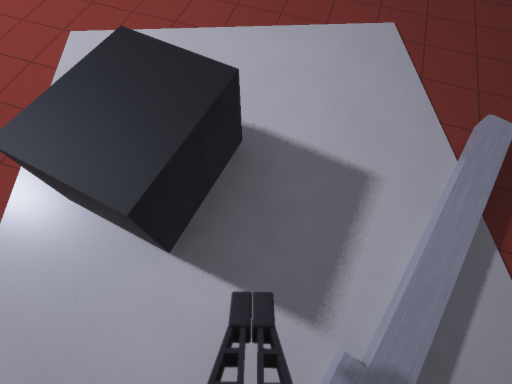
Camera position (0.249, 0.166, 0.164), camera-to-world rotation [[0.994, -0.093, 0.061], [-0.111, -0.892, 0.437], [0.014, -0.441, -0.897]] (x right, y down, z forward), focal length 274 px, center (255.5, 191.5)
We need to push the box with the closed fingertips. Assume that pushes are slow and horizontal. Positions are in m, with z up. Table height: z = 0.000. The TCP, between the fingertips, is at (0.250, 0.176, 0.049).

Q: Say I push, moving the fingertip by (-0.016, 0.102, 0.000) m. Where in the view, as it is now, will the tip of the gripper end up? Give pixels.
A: (204, 106)

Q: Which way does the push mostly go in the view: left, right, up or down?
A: up

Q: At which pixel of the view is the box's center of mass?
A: (145, 140)

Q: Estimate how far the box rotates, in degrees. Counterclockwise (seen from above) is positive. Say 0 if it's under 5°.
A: 19

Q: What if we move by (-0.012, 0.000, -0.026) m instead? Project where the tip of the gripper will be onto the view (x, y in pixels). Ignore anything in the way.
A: (226, 308)

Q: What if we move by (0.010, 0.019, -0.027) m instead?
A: (267, 263)

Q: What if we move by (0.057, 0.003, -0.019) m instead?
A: (371, 282)
